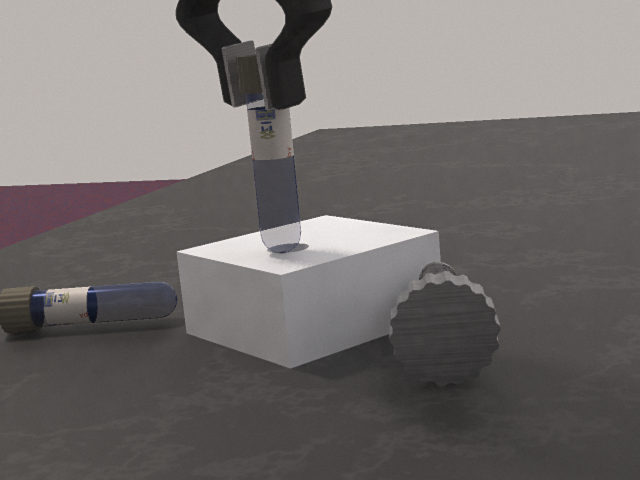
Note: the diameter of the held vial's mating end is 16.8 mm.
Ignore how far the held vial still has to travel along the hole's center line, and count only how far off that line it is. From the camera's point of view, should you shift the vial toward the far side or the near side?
The far side

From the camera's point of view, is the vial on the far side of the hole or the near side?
The near side

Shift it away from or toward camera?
Away

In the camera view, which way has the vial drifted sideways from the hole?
To the left
